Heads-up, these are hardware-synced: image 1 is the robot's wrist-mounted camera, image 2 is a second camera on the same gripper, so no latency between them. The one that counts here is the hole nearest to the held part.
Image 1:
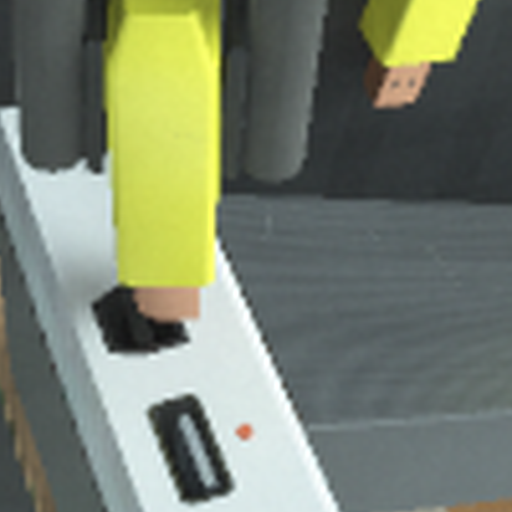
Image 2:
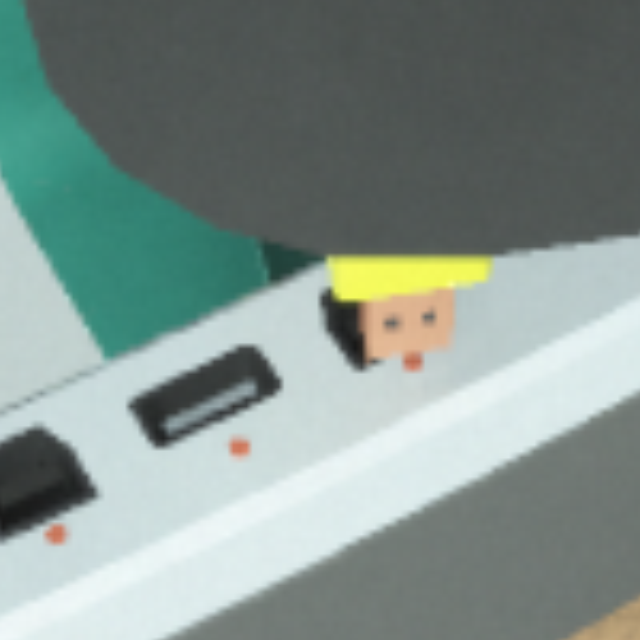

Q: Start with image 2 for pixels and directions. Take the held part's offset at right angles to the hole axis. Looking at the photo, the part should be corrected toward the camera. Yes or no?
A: No
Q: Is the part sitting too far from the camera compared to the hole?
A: No
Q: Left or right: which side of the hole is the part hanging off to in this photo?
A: right
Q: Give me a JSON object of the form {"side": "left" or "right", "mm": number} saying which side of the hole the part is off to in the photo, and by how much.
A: {"side": "right", "mm": 2.6}
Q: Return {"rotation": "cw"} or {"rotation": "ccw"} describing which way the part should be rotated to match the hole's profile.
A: {"rotation": "ccw"}
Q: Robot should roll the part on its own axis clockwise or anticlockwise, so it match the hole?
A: anticlockwise
